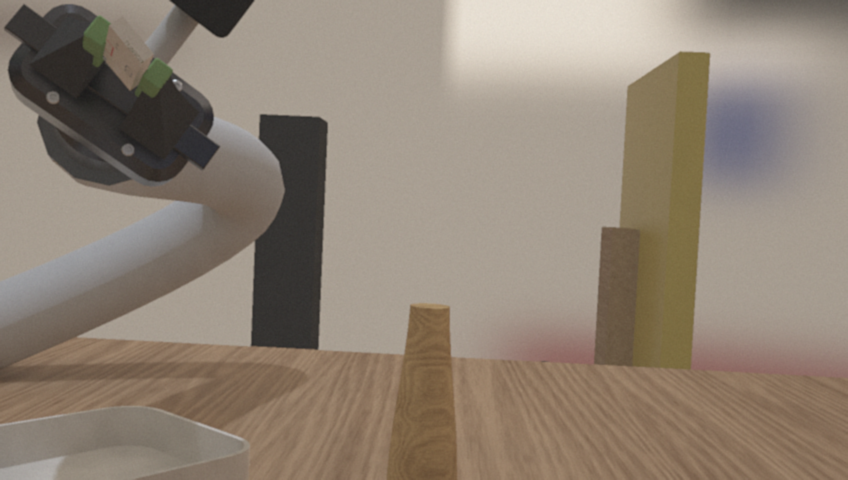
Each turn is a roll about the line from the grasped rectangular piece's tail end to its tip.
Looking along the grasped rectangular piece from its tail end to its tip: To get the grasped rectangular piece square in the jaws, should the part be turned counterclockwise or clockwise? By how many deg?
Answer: Clockwise, 15°
